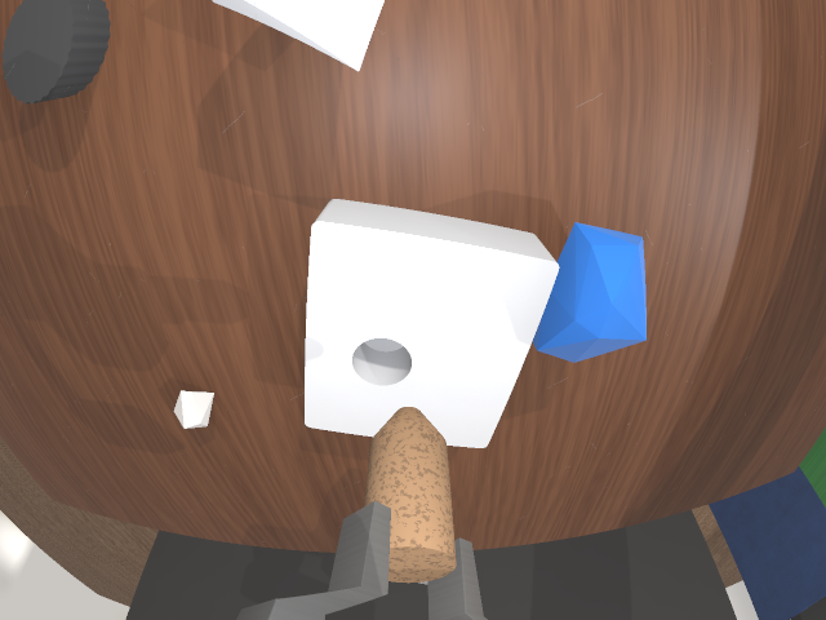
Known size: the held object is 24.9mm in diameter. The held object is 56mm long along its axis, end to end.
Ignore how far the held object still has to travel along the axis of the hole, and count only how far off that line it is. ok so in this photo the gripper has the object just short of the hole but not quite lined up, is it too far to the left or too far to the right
too far to the right
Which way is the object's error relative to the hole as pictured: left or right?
Right
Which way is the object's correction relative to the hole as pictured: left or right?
Left
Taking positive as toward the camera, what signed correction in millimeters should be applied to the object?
-4.4 mm
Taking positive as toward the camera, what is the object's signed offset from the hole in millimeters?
+4.4 mm
